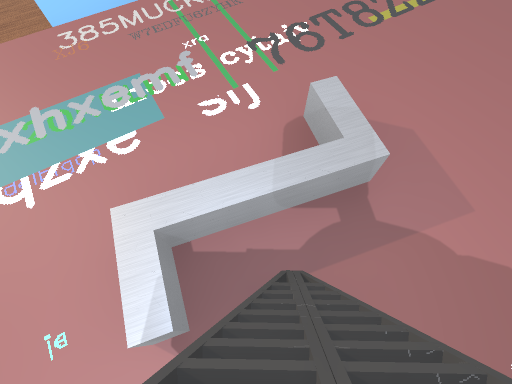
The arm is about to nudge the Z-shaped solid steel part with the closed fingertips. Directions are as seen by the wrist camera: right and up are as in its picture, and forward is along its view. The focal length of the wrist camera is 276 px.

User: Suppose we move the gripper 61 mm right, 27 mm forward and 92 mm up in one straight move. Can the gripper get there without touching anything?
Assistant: No.

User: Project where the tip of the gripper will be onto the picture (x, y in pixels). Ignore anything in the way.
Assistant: (404, 91)

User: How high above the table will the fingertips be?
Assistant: 25 mm

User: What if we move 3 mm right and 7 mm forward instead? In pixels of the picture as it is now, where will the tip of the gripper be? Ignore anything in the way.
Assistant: (296, 284)
